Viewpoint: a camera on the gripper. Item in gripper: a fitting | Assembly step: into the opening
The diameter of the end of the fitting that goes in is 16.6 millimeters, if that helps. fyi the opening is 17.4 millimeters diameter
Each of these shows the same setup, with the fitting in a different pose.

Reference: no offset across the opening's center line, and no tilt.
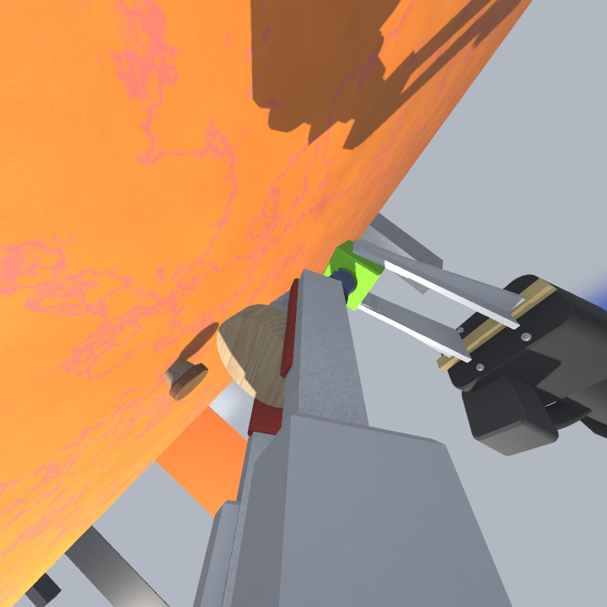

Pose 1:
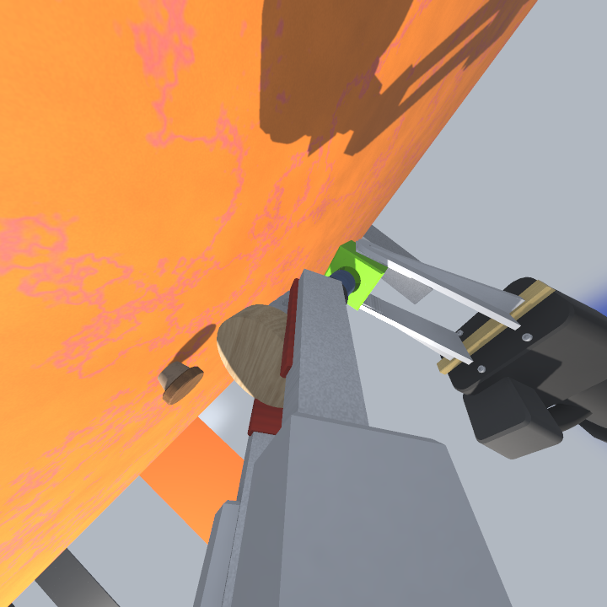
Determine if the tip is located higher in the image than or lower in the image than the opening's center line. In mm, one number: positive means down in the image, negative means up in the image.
1

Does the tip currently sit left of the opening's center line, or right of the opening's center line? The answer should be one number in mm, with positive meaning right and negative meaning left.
-2

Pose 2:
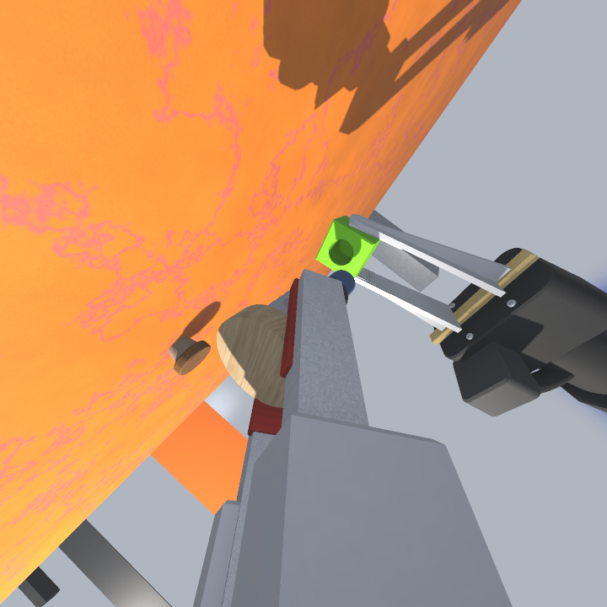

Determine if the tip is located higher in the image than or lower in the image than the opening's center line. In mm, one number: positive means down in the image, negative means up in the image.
14

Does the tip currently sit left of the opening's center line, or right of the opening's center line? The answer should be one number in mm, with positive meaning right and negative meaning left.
9

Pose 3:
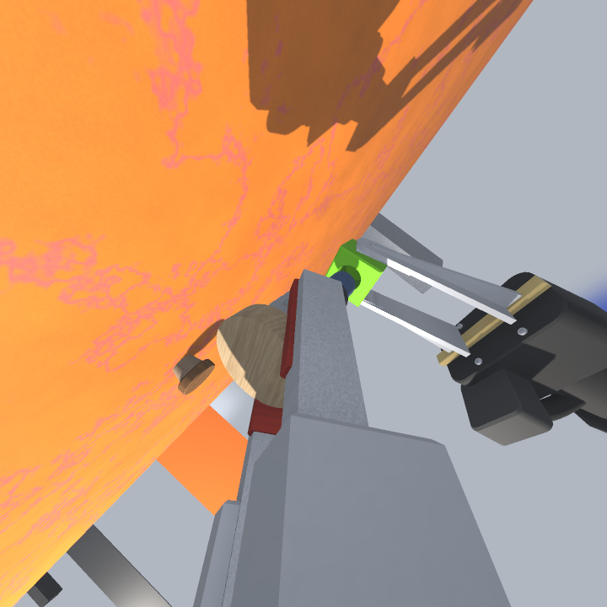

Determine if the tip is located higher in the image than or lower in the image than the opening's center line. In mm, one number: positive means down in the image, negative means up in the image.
0

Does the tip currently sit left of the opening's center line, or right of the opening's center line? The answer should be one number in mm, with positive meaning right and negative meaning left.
0

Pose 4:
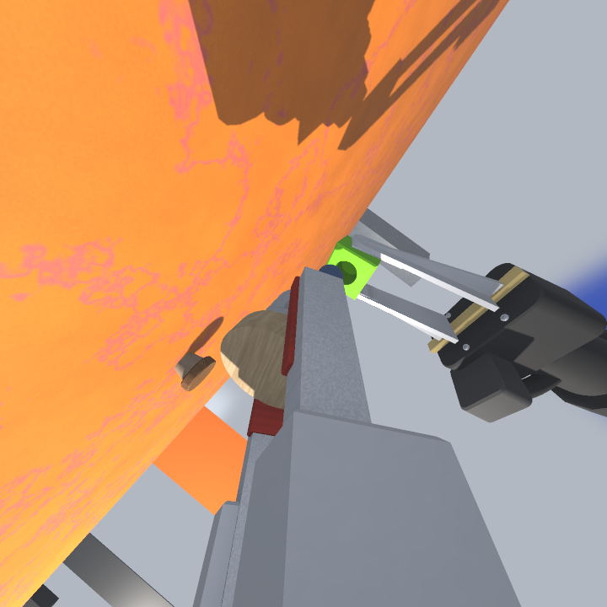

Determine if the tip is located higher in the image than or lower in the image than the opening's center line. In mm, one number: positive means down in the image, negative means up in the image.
-3

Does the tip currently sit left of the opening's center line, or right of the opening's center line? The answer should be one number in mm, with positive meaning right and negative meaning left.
-4

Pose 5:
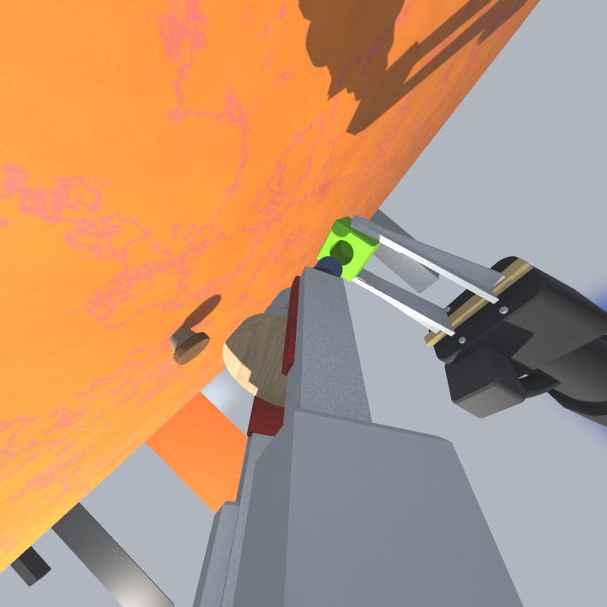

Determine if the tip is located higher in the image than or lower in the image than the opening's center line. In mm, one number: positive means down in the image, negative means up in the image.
5

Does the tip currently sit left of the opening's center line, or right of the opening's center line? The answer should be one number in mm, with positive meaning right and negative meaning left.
1

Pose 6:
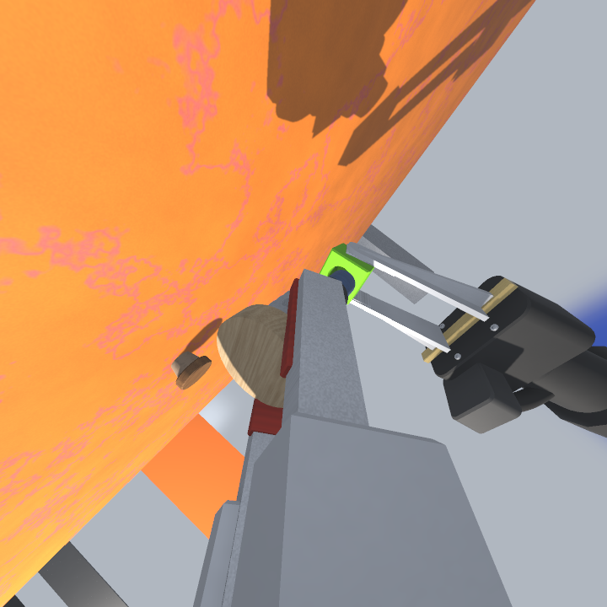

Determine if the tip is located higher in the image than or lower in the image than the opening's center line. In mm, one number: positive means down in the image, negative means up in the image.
-5

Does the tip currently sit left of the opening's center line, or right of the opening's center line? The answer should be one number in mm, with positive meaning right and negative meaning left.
10

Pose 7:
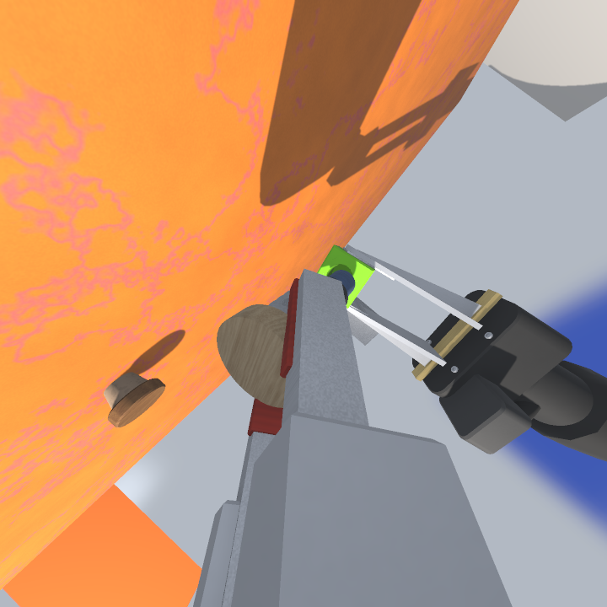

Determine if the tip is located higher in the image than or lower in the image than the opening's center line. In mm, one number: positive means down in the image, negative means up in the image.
2

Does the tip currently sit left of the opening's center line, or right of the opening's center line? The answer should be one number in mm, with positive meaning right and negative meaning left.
3
